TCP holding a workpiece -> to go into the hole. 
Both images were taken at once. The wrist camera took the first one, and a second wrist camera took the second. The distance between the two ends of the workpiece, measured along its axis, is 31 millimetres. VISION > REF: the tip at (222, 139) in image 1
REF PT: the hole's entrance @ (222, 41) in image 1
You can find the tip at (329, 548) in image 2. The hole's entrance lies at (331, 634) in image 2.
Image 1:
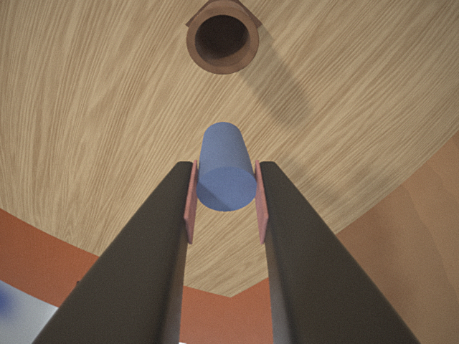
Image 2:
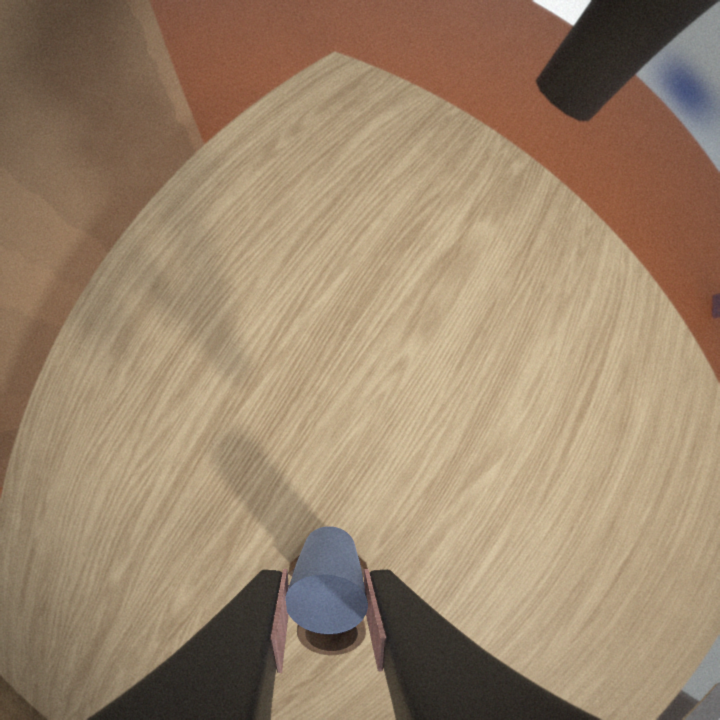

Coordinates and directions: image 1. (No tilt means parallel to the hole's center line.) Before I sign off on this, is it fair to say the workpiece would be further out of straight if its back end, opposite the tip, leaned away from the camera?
No

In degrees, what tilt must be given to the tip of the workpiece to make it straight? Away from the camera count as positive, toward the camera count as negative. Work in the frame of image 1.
-2°

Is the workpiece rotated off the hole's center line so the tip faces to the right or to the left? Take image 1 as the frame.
left

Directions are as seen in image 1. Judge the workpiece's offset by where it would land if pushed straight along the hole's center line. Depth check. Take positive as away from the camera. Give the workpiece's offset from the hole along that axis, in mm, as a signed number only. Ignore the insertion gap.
+40

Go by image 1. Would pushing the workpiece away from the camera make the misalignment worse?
Yes
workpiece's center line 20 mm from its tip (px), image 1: (225, 169)
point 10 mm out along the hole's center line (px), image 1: (222, 48)
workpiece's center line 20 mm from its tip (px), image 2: (327, 581)
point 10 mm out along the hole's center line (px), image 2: (332, 651)
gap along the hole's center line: 2 mm
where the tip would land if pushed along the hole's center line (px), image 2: (329, 545)
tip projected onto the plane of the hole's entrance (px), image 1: (222, 136)
